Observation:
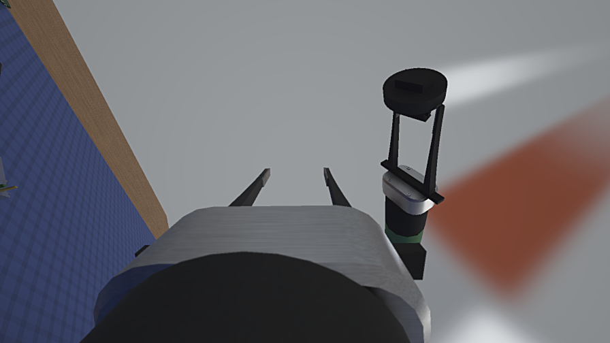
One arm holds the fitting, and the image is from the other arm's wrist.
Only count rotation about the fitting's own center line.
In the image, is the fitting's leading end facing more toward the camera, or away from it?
toward

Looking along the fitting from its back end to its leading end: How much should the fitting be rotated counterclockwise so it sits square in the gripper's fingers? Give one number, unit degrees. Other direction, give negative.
13

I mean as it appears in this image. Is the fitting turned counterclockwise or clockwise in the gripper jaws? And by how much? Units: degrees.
13° counterclockwise

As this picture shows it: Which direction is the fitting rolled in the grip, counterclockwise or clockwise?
counterclockwise
